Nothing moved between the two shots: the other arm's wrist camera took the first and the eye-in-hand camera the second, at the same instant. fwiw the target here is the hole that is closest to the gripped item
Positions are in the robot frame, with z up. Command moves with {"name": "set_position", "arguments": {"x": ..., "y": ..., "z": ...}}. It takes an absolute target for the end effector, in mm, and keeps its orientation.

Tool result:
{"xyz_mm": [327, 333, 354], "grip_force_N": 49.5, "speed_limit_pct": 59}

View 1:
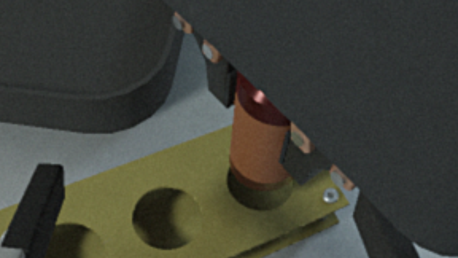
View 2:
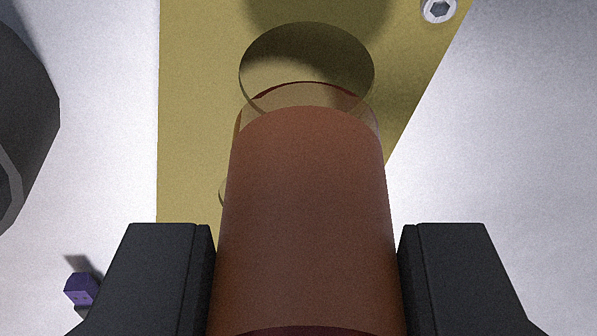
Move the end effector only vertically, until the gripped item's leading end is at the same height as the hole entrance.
{"name": "set_position", "arguments": {"x": 327, "y": 333, "z": 342}}

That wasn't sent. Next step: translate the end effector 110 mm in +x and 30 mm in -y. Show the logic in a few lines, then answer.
Now at [327, 333, 354]
Move by [110, -30, 0]
x: 327 + 110 = 437
y: 333 - 30 = 303
z: 354 + 0 = 354
Final answer: {"name": "set_position", "arguments": {"x": 437, "y": 303, "z": 354}}
